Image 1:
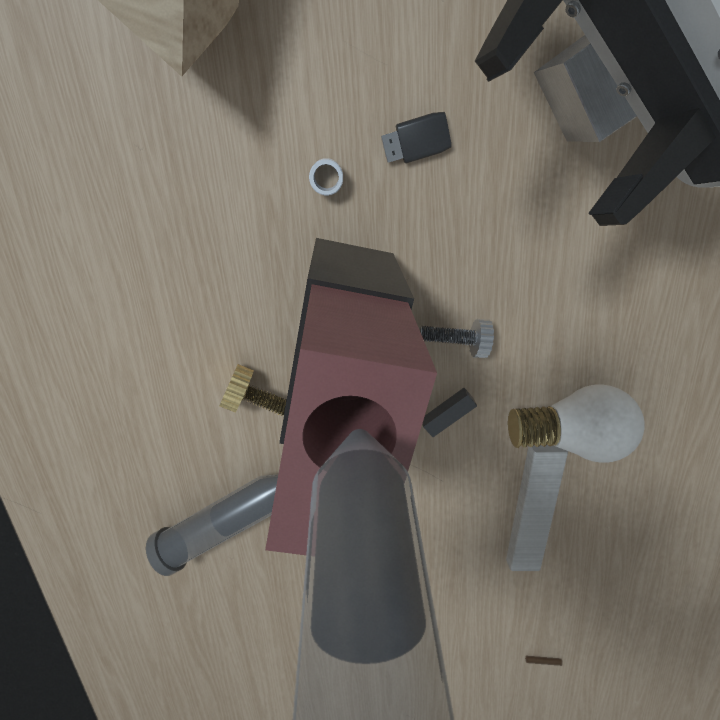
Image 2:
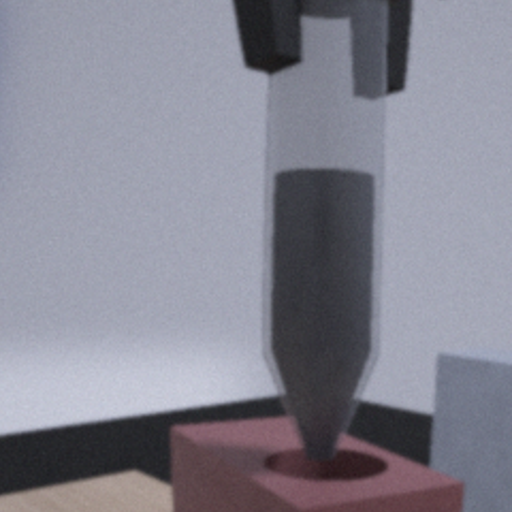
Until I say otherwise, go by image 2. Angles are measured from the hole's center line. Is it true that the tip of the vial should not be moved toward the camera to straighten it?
Yes
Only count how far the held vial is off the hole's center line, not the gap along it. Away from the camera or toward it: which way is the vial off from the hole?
toward
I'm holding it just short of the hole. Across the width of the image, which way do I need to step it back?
To the right.
